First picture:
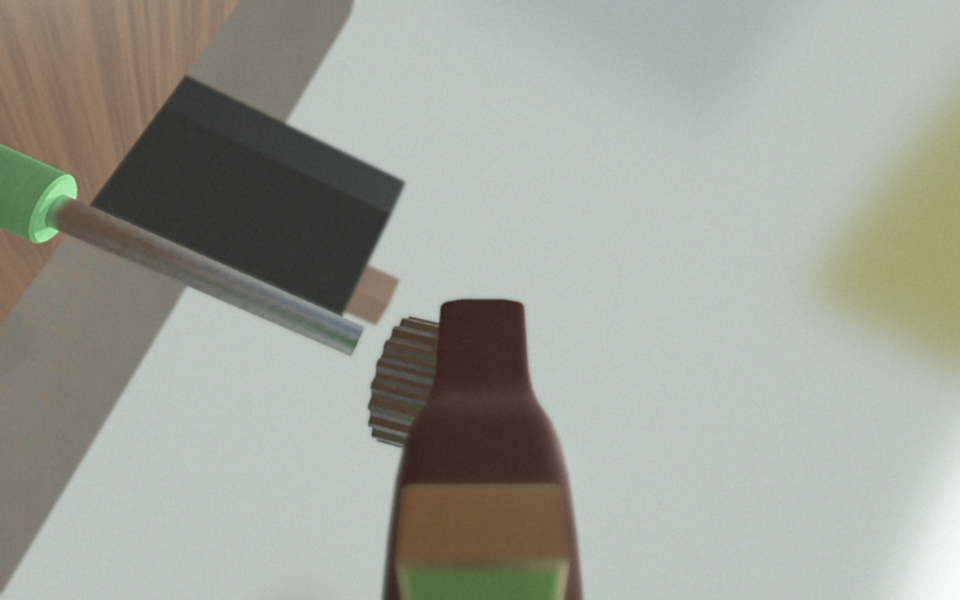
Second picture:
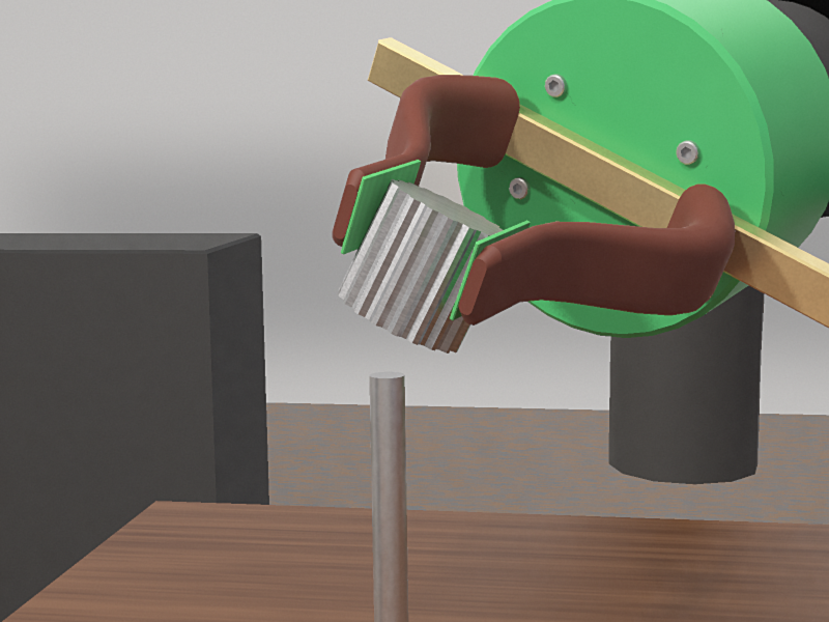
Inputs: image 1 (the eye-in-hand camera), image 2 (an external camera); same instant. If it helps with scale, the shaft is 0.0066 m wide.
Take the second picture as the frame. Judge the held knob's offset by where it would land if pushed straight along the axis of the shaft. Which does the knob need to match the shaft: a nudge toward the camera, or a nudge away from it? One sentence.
It needs a nudge toward the camera.
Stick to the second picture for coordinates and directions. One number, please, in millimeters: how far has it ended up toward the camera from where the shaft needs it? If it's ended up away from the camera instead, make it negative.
-4 mm
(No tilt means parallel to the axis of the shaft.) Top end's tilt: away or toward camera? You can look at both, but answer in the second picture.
toward
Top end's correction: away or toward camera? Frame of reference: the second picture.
away
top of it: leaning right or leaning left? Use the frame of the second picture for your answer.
right
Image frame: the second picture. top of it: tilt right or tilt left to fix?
left
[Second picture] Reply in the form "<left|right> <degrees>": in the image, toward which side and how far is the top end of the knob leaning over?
right 26
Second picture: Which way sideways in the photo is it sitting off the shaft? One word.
right
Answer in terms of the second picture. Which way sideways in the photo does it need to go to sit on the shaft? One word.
left
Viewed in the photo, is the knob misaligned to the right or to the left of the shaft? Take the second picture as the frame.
Right
